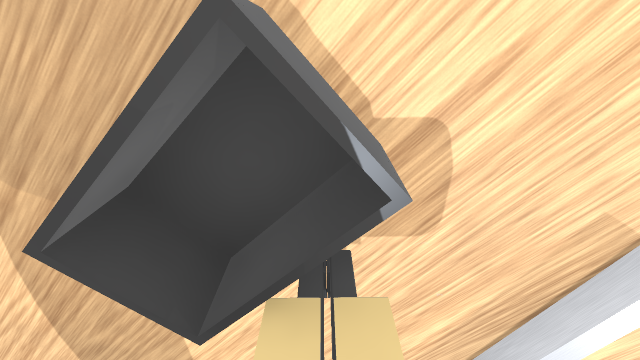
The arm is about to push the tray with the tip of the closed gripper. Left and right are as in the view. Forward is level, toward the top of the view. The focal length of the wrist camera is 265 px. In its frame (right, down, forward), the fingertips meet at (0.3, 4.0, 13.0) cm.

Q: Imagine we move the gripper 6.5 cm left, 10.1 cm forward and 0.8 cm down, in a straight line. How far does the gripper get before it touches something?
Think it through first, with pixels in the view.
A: Path of the gripper's tip: (326, 261) to (140, 24)
Height above the table: 0.9 cm to 0.0 cm
After 0.4 cm, a finger hits the tray at (255, 307).
Answer: About 0.4 cm

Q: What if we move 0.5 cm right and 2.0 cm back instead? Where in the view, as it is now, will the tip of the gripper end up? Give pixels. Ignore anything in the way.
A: (335, 289)

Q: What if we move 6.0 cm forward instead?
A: (328, 146)
